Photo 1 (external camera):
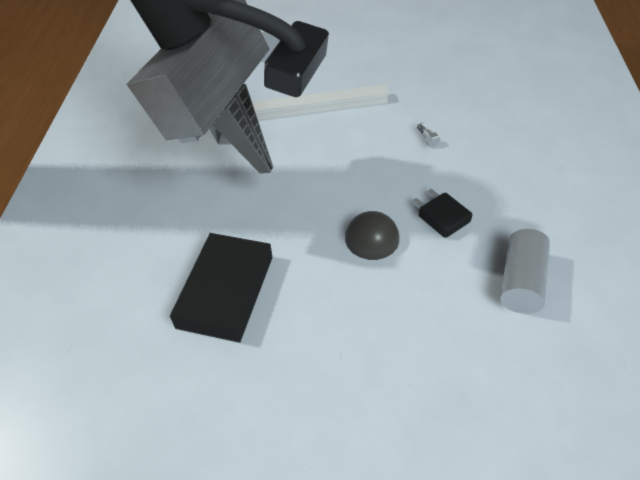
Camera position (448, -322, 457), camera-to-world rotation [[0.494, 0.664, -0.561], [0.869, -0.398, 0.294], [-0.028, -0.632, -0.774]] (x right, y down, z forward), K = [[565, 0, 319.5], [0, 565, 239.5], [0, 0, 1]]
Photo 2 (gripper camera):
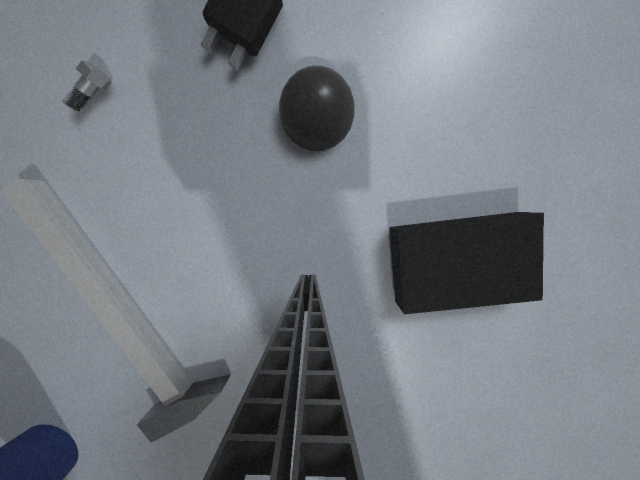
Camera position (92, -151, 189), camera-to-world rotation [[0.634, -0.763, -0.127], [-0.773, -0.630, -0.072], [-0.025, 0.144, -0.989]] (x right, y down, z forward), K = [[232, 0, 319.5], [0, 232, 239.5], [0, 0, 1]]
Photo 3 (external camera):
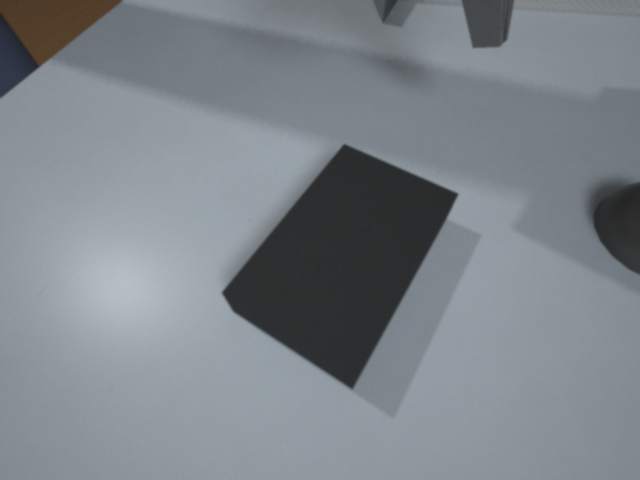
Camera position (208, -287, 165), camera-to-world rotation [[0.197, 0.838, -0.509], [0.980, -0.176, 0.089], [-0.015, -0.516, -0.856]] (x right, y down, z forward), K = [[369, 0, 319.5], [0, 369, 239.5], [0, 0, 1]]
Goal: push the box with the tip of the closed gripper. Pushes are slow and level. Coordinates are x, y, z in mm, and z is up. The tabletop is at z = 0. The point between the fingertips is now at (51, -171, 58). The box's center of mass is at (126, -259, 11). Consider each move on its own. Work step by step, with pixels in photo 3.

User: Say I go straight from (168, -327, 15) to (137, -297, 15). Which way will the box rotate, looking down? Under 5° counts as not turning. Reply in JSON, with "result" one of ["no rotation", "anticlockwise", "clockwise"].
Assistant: Center of mass: (347, 251)
Path: (204, 368) to (269, 284)
Looking along the push, its line passes 20 mm left of the center of mass.
Pushing on the left turns it clockwise.
Answer: {"result": "clockwise"}

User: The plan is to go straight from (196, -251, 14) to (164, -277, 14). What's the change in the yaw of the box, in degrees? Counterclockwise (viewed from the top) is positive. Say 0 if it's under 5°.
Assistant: Center of mass: (347, 251)
Path: (413, 404) to (327, 336)
Looking along the push, its line passes 39 mm left of the center of mass.
Pushing on the left turns it clockwise.
Answer: -22

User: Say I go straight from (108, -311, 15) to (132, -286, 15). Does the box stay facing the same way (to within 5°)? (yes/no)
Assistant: Center of mass: (347, 251)
Path: (233, 235) to (293, 270)
Looking along the push, its line passes 23 mm right of the center of mass.
Pushing on the right turns it counterclockwise.
Answer: no
